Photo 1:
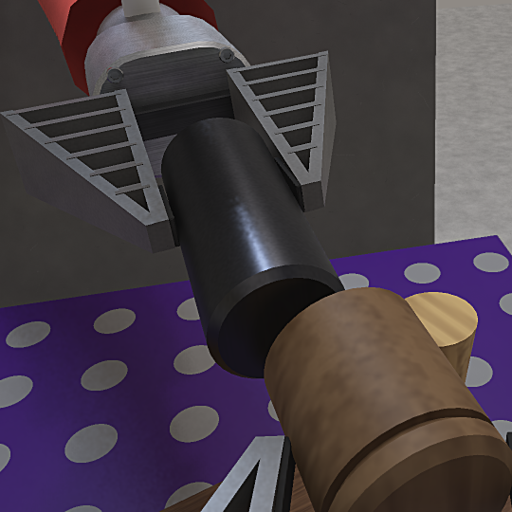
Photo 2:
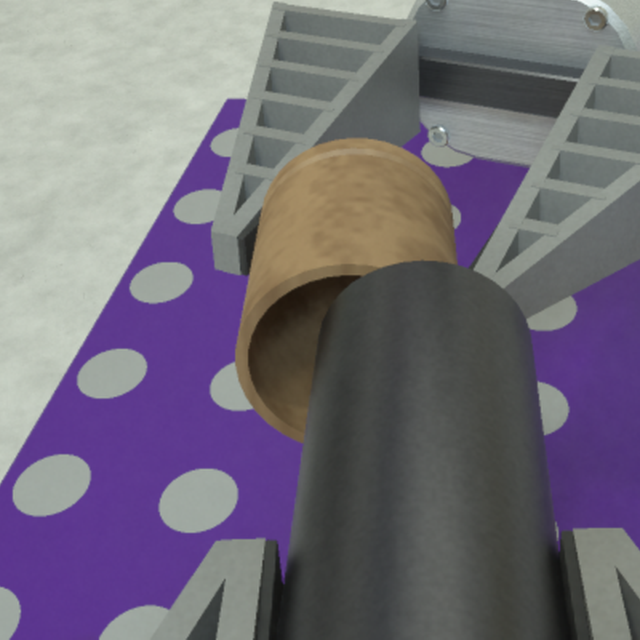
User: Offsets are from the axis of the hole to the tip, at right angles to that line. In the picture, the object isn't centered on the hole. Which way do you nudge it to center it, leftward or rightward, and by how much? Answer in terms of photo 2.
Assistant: Leftward, 9.7 mm
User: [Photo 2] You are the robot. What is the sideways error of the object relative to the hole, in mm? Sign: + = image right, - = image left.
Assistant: +9.7 mm
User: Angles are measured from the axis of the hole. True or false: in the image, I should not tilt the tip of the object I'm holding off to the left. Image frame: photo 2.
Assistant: False
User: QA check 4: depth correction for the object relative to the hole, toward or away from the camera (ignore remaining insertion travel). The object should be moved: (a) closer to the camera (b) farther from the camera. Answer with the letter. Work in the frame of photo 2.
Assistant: b
